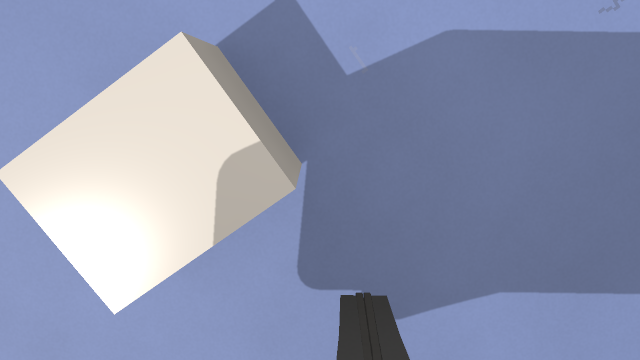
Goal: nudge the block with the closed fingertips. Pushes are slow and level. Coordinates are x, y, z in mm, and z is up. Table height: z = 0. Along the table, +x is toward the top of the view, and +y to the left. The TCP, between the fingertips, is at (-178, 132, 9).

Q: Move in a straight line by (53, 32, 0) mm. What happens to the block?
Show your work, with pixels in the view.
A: The push goes from (361, 320) to (211, 81).
In the view, it goes mostly up.
The center of mass is at (171, 167). Projected to the push's height, it's at (178, 163).
The push's line passes right of the center of mass.
Pushing up, right of the center of mass, turns it counterclockwise.
Answer: It slides, and turns counterclockwise by about 60° (seen from above).
